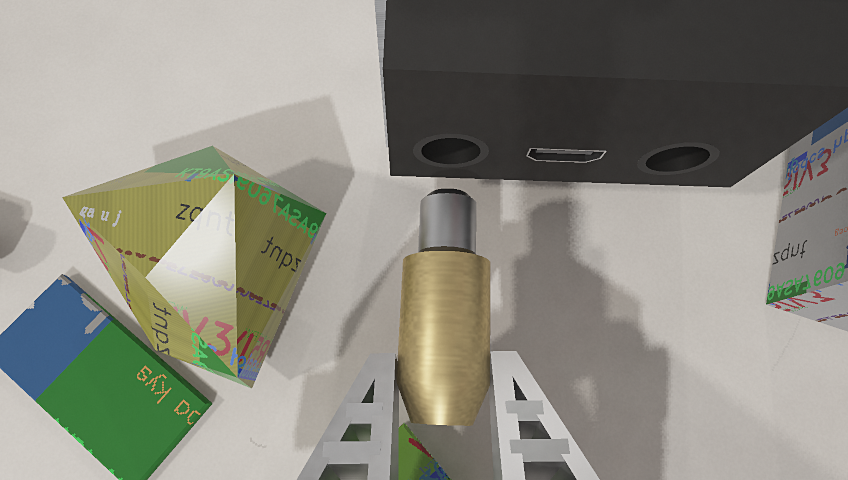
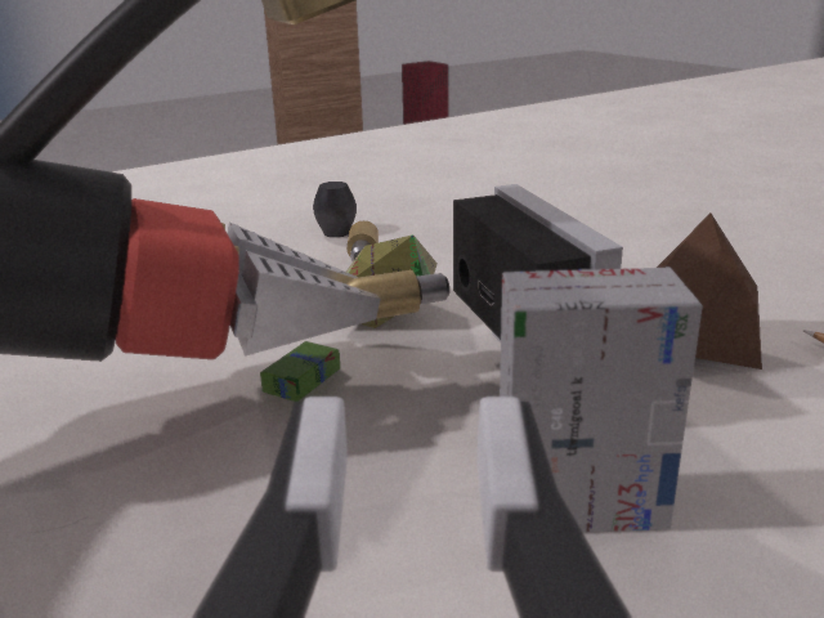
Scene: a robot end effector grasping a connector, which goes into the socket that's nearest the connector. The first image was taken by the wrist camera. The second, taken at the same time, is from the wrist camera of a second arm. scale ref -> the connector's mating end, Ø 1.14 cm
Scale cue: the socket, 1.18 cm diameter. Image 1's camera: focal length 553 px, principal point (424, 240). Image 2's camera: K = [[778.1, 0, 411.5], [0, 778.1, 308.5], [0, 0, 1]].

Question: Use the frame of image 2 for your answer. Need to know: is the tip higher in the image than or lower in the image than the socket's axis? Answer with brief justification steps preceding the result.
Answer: Tip at (446, 286), socket at (464, 272)
Gap along the axis ≈ 7.6 mm
Pushed straight in, it lands at (464, 283)
Its miss has a component of 10.4 px down in the image
Scale that way ≈ 2.46 px/mm
Offset = 10.4 / 2.46 = 4.2 mm
Final answer: lower

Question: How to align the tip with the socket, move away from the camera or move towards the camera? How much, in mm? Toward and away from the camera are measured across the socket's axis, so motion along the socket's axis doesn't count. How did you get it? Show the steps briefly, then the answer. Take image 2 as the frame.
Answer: Image 2: tip at (446, 286), socket at (464, 272)
Image 1: tip at (448, 195), socket at (450, 151)
Let g be the gap along the axis, d the offset away from image 2's camera, and s the offset downward in image 2
s ≈ 4.2 mm
In image 2 it looks 7.8 mm out along the axis: 0.94 g + 0.34 d = 7.8
In image 1 it looks -0.3 mm across the axis (right is positive): -0.94 d + 0.34 s = -0.3
Solving: g = 7.6 mm, d = 1.8 mm
Final answer: towards, 1.8 mm
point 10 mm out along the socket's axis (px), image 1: (450, 198)
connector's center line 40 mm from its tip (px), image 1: (442, 401)
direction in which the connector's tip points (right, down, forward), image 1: [0.04, -0.96, 0.29]
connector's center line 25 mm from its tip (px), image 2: (387, 295)
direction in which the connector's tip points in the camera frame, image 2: [0.96, -0.15, 0.25]
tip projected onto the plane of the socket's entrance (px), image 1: (449, 161)
